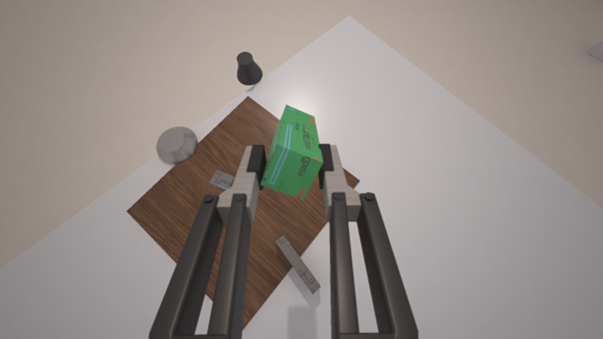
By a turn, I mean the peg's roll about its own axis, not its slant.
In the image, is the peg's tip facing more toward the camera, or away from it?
Away
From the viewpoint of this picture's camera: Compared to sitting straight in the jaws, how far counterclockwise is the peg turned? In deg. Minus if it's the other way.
-24
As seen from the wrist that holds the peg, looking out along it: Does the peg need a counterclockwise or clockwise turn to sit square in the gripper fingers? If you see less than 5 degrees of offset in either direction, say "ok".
Counterclockwise
